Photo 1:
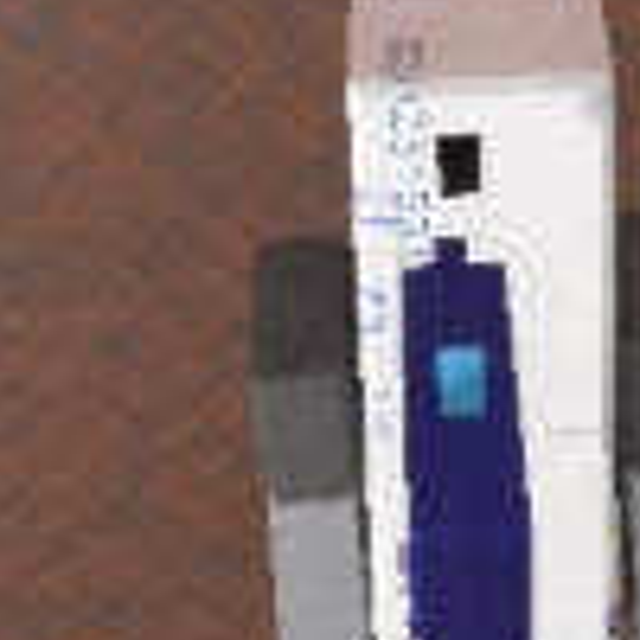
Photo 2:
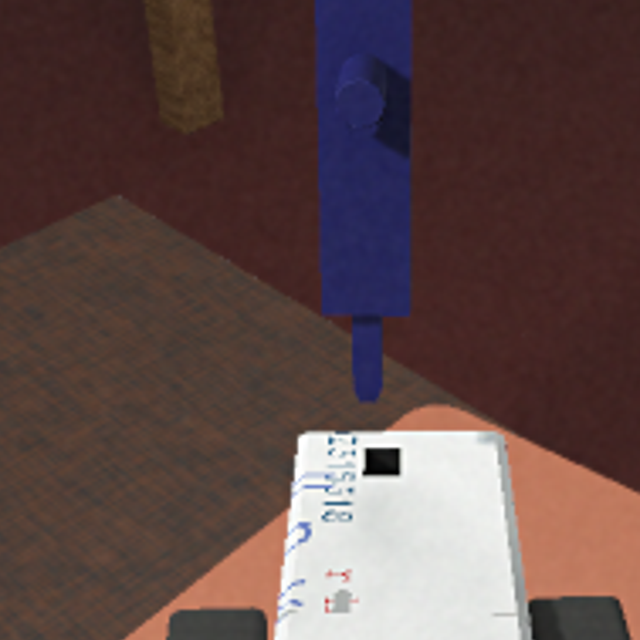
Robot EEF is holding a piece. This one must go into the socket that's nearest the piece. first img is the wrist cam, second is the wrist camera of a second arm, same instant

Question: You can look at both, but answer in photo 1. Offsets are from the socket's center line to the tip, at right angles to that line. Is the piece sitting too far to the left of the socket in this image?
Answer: Yes
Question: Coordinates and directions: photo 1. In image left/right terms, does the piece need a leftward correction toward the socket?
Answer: No
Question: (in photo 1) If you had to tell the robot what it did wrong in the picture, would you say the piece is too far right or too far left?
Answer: I'd say it's too far left.
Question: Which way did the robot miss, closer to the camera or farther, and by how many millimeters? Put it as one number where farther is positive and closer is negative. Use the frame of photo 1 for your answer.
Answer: +3 mm
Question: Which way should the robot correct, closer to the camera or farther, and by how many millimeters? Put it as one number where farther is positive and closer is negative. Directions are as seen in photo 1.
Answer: -3 mm
